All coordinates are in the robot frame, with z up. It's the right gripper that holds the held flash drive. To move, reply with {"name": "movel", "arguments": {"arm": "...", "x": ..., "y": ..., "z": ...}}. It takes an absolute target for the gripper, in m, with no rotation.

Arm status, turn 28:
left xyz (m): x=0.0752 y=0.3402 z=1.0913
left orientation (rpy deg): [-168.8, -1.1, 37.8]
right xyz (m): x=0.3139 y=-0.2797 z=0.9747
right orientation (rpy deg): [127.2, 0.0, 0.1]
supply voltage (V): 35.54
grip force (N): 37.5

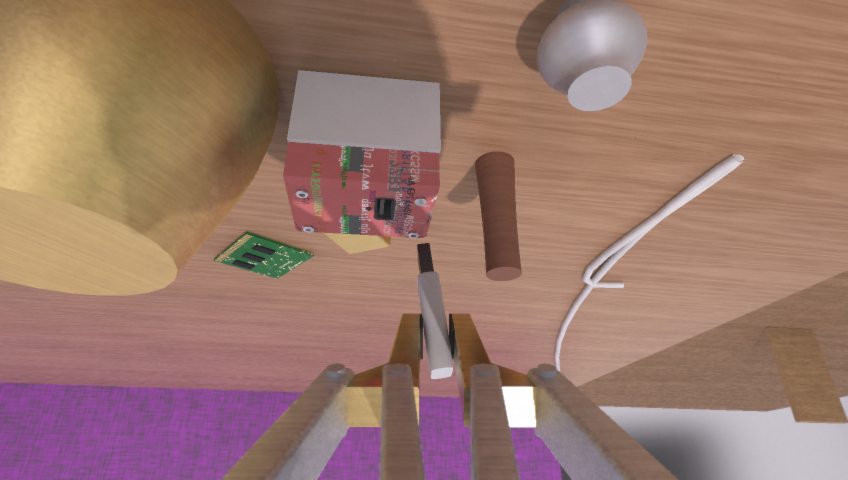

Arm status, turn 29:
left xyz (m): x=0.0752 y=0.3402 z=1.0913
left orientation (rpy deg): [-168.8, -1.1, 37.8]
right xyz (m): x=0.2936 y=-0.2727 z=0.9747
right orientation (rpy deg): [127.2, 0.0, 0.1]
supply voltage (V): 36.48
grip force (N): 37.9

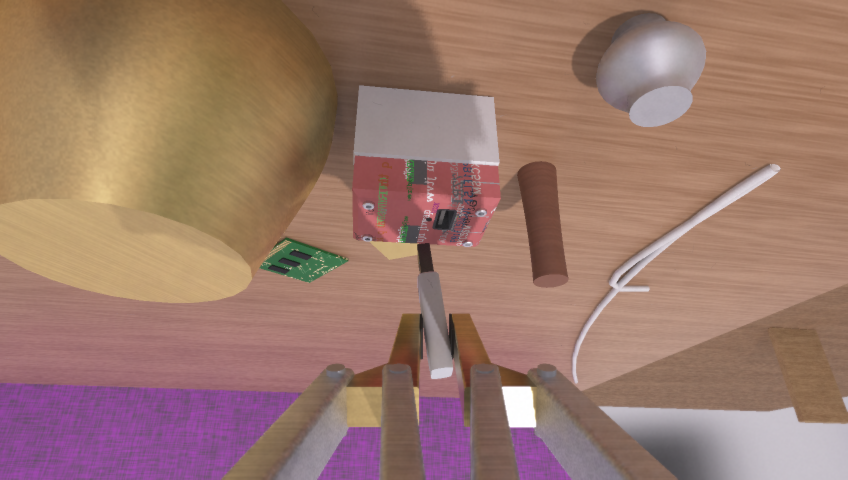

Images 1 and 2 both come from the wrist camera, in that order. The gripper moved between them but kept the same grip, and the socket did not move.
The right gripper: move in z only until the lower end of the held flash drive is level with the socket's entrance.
{"name": "movel", "arguments": {"arm": "right", "x": 0.2936, "y": -0.2727, "z": 0.9699}}
